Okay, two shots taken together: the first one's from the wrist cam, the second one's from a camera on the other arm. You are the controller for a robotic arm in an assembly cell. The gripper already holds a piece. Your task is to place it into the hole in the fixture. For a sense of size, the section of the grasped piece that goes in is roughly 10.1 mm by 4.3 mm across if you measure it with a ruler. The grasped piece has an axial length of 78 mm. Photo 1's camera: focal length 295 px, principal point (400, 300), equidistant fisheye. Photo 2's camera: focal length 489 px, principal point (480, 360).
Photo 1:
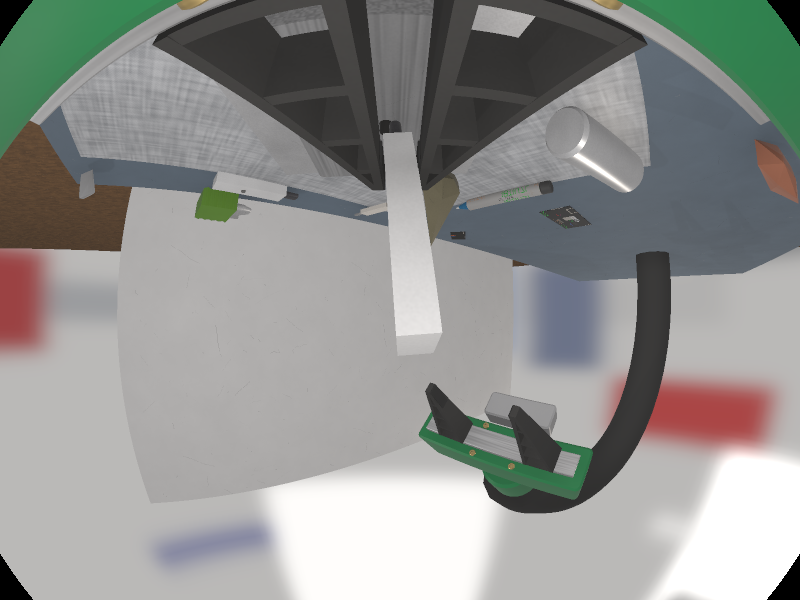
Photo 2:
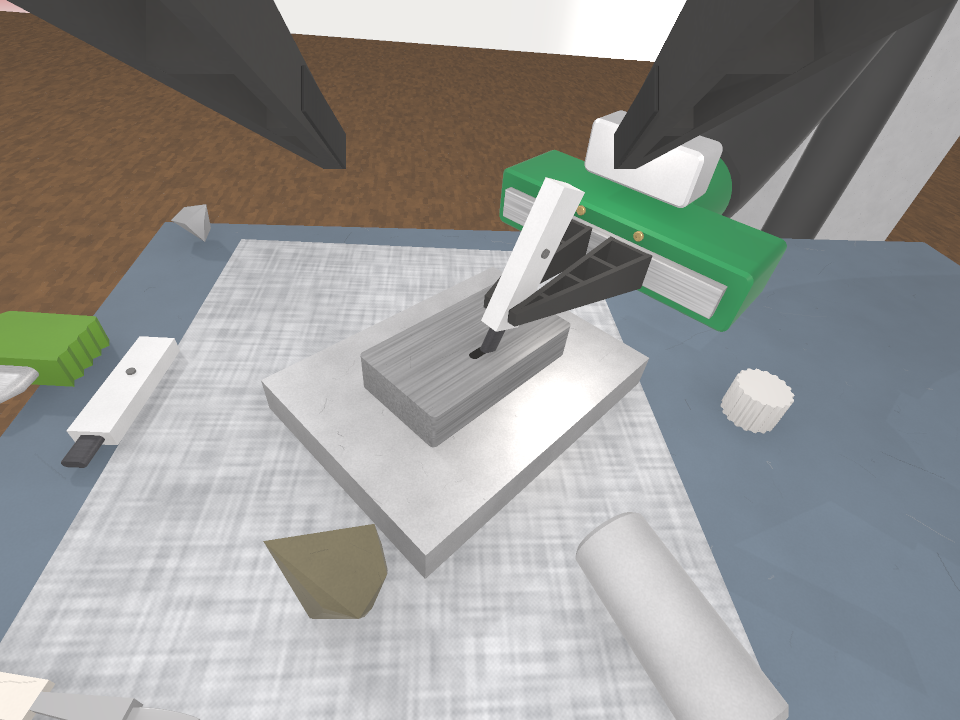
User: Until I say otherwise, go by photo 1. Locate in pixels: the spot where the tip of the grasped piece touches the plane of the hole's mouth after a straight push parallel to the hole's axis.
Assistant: (395, 124)

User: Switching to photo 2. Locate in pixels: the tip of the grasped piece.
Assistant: (487, 349)

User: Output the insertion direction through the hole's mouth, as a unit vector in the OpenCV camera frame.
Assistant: [-0.09, 0.73, 0.67]

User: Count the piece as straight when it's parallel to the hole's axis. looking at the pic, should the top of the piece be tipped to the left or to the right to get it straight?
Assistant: left

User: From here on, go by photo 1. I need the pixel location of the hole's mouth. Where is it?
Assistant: (386, 128)

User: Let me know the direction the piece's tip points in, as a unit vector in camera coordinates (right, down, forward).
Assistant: [-0.07, -0.92, 0.39]

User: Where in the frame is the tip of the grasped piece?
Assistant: (395, 131)

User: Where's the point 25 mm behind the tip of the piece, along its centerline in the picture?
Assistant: (400, 175)

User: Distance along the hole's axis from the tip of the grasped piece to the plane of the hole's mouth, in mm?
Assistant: 3 mm

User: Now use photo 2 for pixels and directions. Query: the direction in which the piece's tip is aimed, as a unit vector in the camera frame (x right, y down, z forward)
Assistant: [-0.38, 0.81, 0.45]

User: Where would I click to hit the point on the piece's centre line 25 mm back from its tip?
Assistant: (510, 302)

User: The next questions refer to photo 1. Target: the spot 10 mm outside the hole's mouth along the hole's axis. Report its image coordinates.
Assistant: (385, 149)

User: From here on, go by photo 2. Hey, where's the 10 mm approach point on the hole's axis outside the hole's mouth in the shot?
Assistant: (480, 336)

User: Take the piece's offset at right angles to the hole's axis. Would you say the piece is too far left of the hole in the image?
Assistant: No

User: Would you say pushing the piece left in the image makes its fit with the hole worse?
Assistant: No

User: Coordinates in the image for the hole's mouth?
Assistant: (478, 352)

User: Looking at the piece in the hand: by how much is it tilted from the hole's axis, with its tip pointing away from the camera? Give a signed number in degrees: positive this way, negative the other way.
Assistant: -14

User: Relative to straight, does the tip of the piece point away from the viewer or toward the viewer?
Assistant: toward

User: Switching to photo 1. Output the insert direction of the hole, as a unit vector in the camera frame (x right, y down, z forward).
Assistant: [0.01, -1.00, 0.03]

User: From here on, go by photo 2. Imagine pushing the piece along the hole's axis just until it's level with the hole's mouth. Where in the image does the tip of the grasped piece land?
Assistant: (487, 354)

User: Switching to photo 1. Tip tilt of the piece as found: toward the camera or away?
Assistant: As found, the tip is tilted 21° away from the camera.

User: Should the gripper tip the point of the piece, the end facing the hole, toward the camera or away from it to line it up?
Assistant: Toward the camera
